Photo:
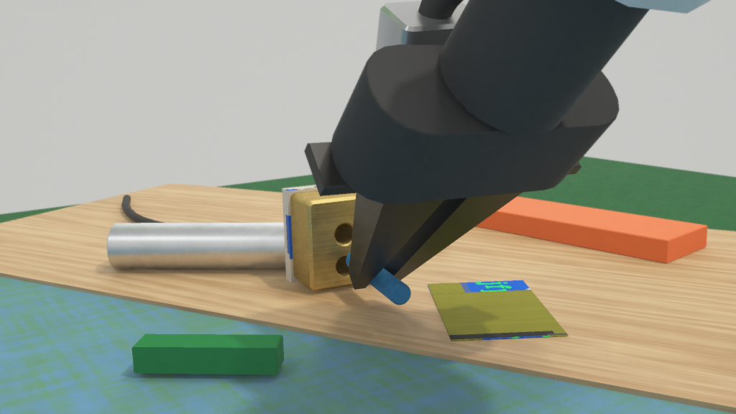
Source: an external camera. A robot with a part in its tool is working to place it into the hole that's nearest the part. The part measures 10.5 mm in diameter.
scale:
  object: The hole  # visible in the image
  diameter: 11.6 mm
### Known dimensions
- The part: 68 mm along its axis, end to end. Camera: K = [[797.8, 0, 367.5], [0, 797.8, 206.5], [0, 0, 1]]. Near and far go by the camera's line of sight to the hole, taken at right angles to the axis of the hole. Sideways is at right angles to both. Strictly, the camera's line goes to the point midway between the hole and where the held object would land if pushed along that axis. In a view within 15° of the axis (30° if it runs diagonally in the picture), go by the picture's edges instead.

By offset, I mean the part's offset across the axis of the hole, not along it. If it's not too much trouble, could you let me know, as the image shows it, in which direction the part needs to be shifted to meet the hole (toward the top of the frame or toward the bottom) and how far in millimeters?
Toward the bottom of the frame, 5.6 mm
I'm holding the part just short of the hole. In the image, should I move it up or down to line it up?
down
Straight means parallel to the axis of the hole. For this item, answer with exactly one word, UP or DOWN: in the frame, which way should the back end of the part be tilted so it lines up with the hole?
UP
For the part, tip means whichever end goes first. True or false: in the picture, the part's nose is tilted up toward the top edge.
True
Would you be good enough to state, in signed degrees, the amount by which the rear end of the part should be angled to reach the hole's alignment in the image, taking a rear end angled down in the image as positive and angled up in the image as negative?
-3°
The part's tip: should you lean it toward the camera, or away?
toward
